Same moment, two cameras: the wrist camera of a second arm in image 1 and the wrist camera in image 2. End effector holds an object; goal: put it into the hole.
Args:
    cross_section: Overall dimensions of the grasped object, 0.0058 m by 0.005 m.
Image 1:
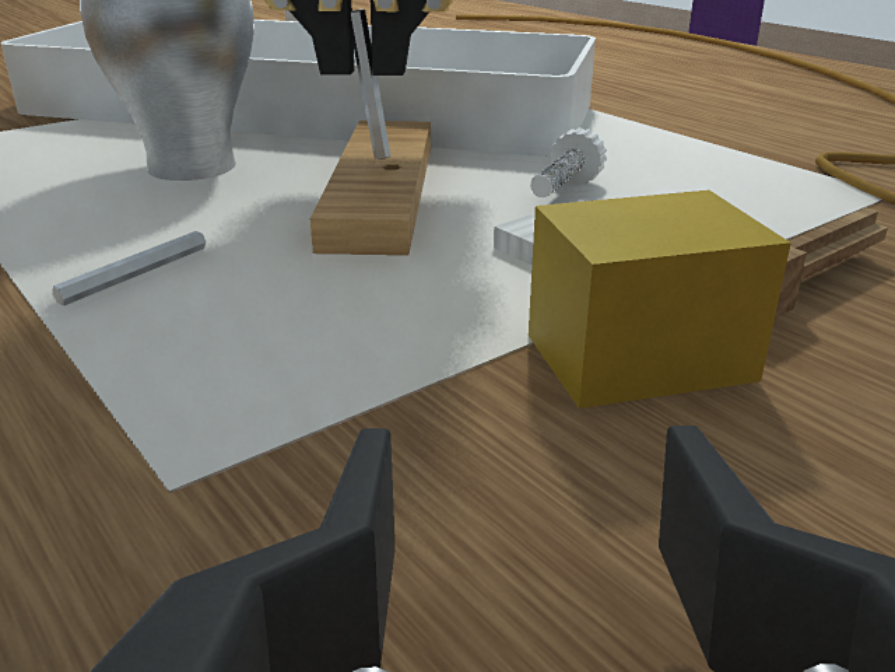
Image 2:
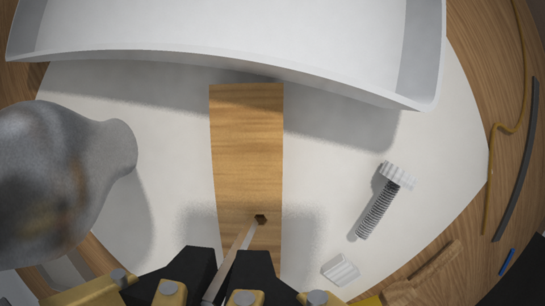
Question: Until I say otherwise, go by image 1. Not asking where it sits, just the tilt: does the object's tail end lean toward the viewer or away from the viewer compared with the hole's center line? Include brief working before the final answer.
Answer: Tip at (382, 157)
30 mm back along its center line: (366, 66)
If it were straight, that would be at (379, 66)
The difference has a component of 1.6 px away from the viewer
At about 0.66 px/mm, that's 1.6 / 0.66 = 2.4 mm
Its tail end leans asin(2.4 / 30) = 5° that way, so its tip points toward the viewer
So: away
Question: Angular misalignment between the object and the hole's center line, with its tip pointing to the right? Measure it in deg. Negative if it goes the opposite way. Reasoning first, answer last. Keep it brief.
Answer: Tip at (382, 157)
30 mm back along its center line: (366, 66)
If it were straight, that would be at (379, 66)
The difference has a component of 13.2 px to the left
At about 3.11 px/mm, that's 13.2 / 3.11 = 4.2 mm
Its tail end leans asin(4.2 / 30) = 8° that way, so its tip points to the right
So: +8
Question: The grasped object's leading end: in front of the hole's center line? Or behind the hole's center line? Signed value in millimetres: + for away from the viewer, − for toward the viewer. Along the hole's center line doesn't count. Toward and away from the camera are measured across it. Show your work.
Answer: Image 1: tip at (382, 157), hole at (391, 166)
Image 2: tip at (252, 222), hole at (259, 220)
Let g be the gap along the axis, d the offset away from image 1's camera, and s the offset to the right in image 1
s ≈ -3.0 mm
In image 1 it looks 3.1 mm out along the axis: 0.95 g + 0.31 d = 3.1
In image 2 it looks 1.3 mm out along the axis: 0.54 g - 0.82 d - 0.19 s = 1.3
Solving: g = 2.9 mm, d = 1.0 mm
So: +1.0
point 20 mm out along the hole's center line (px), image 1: (389, 107)
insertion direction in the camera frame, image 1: [0.00, 0.87, 0.49]
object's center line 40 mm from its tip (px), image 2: (218, 288)
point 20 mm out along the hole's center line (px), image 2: (256, 249)
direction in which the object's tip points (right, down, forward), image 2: [0.15, -0.18, 0.97]
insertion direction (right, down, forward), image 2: [0.00, -0.24, 0.97]
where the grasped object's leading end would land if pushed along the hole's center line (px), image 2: (252, 218)
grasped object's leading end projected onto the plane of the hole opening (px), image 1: (382, 166)
